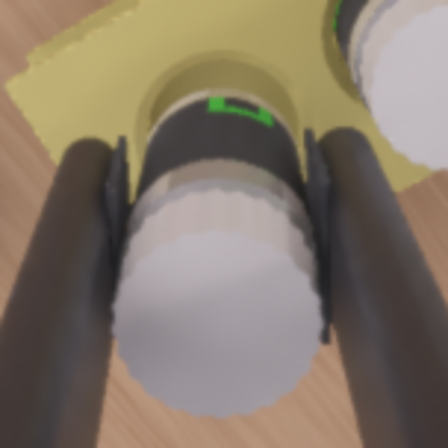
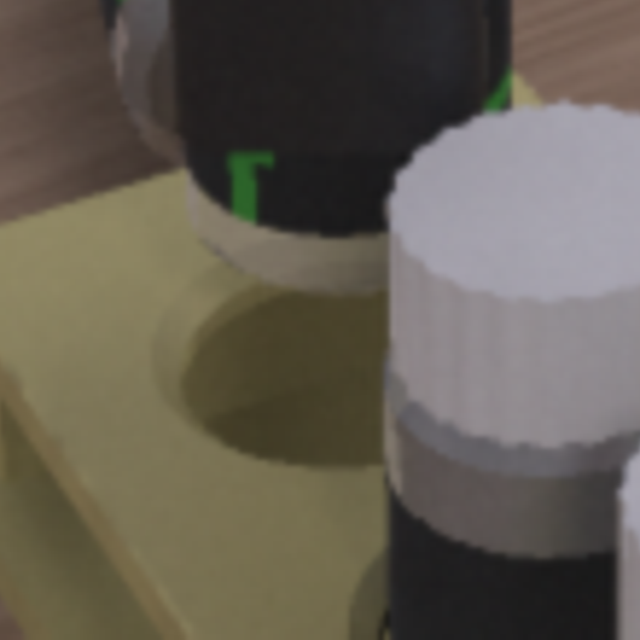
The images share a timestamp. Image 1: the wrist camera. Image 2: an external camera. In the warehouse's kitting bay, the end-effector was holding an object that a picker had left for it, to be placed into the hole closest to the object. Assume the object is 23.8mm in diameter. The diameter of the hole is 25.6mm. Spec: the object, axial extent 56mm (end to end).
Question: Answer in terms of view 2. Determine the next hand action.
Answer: It's lined up and straight, so push it straight in.

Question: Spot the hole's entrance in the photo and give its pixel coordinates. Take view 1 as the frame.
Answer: (223, 137)

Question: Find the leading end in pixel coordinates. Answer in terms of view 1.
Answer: (221, 159)

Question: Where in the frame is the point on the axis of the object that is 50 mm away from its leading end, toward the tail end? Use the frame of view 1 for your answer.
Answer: (217, 302)

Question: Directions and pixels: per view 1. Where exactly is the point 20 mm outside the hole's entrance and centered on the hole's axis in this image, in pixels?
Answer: (222, 178)

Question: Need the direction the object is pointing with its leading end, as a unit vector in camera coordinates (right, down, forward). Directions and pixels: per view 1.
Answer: [0.02, -0.33, 0.94]

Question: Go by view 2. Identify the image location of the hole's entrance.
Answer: (353, 342)

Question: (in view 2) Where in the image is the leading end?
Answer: (351, 213)

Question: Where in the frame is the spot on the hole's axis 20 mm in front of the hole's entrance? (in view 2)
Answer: (347, 120)

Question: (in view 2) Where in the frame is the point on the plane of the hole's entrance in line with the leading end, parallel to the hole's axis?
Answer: (355, 341)

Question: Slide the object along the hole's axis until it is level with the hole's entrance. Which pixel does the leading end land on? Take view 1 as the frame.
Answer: (222, 136)
